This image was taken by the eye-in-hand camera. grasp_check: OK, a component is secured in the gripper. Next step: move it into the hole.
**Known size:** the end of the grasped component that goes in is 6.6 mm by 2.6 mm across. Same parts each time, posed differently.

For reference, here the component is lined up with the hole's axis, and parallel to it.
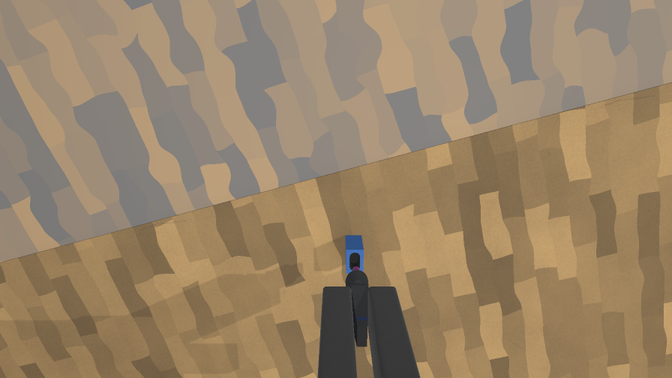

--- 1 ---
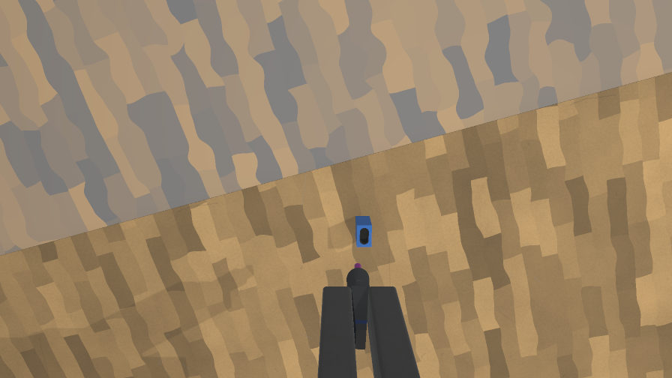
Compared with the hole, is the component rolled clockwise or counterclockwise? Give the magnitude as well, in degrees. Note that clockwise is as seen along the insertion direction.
Clockwise, 1 degree
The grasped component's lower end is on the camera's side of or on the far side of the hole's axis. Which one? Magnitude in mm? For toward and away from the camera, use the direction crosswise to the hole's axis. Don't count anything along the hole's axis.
Camera's side, 1.0 mm
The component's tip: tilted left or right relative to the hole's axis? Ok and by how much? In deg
Right, 3 degrees

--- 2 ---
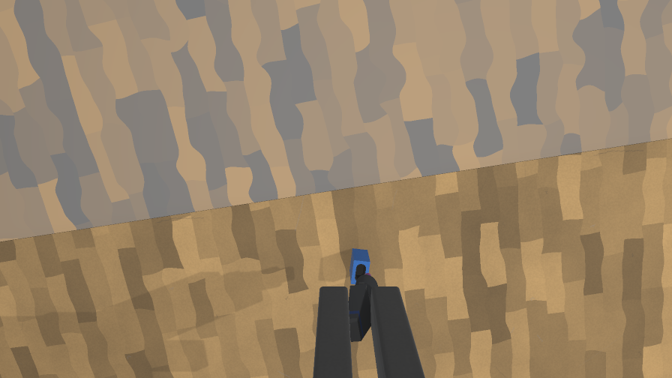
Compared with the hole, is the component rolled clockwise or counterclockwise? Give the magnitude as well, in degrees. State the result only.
Counterclockwise, 17 degrees
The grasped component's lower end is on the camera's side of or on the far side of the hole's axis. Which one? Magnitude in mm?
Camera's side, 4.1 mm
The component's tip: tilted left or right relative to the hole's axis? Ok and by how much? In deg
Right, 11 degrees

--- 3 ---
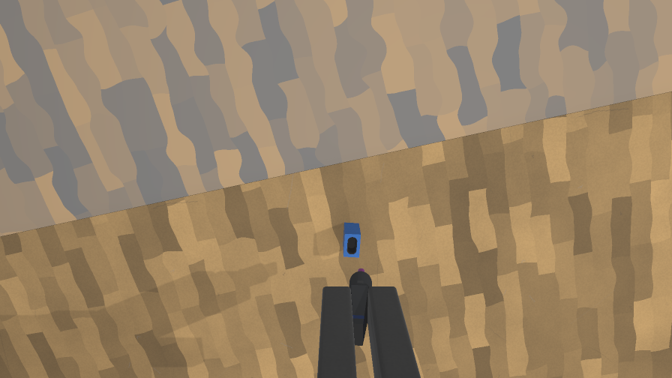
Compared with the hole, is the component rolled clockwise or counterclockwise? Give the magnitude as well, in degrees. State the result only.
Counterclockwise, 3 degrees
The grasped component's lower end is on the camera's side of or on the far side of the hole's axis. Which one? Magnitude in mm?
Far side, 2.2 mm
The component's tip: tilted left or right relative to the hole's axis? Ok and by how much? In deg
Right, 5 degrees

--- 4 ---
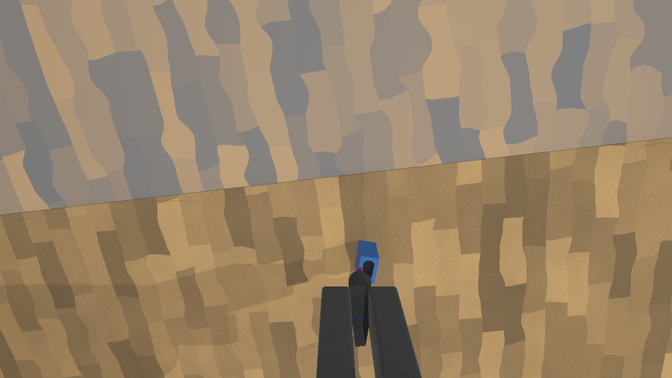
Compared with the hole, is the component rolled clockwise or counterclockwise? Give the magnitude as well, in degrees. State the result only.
Counterclockwise, 16 degrees
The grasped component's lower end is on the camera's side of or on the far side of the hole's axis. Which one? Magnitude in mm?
Far side, 1.1 mm
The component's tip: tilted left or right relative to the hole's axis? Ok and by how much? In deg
Right, 4 degrees

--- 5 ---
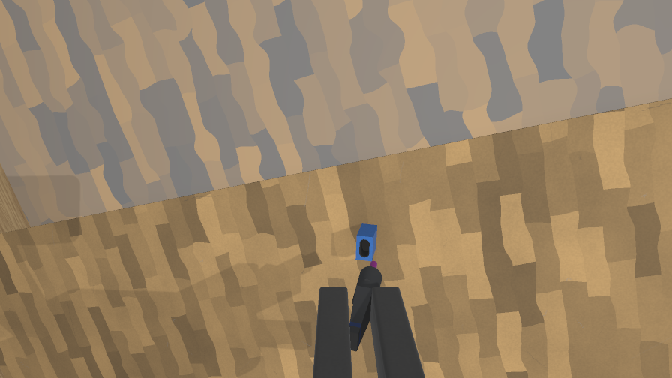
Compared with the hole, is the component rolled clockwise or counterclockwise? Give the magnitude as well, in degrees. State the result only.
Clockwise, 3 degrees
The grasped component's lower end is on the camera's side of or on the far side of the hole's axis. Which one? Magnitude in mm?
Camera's side, 1.6 mm

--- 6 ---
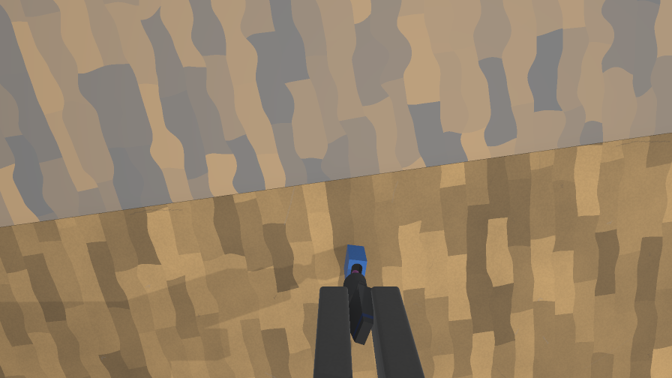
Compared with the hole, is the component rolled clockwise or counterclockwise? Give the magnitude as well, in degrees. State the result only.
Clockwise, 13 degrees
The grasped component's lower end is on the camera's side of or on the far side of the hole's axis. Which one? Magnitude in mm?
Far side, 0.4 mm
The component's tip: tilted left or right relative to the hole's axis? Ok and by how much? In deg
Left, 2 degrees

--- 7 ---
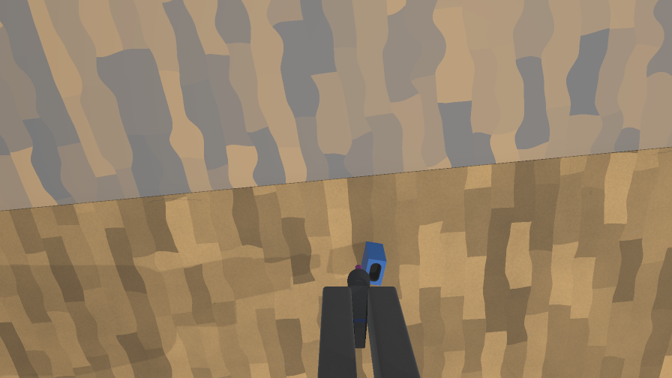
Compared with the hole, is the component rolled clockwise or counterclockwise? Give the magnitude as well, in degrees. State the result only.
Counterclockwise, 11 degrees
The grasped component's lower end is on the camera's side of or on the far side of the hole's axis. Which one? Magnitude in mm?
Camera's side, 2.0 mm
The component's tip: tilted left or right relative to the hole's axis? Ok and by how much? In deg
Right, 2 degrees
